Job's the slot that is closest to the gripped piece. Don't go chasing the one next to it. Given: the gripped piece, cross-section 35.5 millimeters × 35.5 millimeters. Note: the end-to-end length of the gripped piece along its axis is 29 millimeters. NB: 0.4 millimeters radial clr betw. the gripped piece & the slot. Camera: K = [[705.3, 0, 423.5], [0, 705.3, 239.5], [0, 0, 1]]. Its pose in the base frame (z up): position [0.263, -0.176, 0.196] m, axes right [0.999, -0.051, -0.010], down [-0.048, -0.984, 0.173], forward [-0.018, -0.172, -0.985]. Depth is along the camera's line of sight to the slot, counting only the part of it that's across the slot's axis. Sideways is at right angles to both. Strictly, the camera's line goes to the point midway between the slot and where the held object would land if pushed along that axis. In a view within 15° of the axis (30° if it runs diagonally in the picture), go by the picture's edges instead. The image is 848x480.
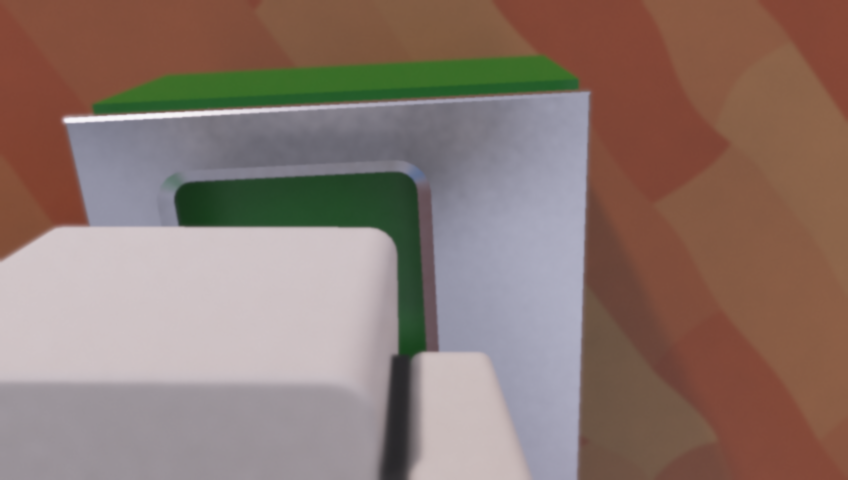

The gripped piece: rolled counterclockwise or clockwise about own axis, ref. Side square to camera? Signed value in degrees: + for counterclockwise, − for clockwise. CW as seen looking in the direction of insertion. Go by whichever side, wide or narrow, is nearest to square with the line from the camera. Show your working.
Across its leading end, its midline runs from (72, 382) to (394, 384)
Square to the camera, that would run from (79, 313) to (377, 448)
So it's rolled about 28° counterclockwise
Answer: 28
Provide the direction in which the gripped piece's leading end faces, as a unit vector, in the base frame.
[0.01, 0.16, -0.99]
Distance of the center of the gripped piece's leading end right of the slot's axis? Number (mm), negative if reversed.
-3.9
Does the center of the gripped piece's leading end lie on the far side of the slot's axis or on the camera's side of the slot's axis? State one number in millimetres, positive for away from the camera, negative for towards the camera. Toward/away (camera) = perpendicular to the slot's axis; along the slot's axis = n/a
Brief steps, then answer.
Leading end at (233, 383), slot at (305, 292)
Gap along the axis ≈ 33.7 mm
Pushed straight in, it lands at (289, 262)
Its miss has a component of 21.8 px towards the camera
Scale that way ≈ 5.92 px/mm
Offset = 21.8 / 5.92 = 3.7 mm
Answer: -3.7
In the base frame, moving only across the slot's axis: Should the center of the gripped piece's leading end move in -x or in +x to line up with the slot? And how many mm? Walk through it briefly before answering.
Move right ≈ 3.9 mm, along [0.89, -0.44, -0.08]
Move away from the camera ≈ 3.7 mm, along [-0.45, -0.88, -0.17]
x: 3.9 × 0.89 + 3.7 × -0.45 = 1.8 mm
Answer: +x, 1.8 mm
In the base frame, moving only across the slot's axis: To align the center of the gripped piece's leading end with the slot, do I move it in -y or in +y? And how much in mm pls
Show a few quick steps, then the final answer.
Move right ≈ 3.9 mm, along [0.89, -0.44, -0.08]
Move away from the camera ≈ 3.7 mm, along [-0.45, -0.88, -0.17]
y: 3.9 × -0.44 + 3.7 × -0.88 = -5.0 mm
Answer: -y, 5.0 mm
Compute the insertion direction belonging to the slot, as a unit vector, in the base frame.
[0.00, 0.19, -0.98]
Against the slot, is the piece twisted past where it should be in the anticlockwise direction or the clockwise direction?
clockwise
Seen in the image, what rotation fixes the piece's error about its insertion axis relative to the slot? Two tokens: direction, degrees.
anticlockwise 3
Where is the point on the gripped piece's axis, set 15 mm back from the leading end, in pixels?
(188, 472)
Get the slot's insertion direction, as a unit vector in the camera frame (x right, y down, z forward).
[0.00, -0.35, 0.94]
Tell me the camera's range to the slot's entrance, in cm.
11.1 cm
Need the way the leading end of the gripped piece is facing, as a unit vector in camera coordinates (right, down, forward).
[0.01, -0.33, 0.94]
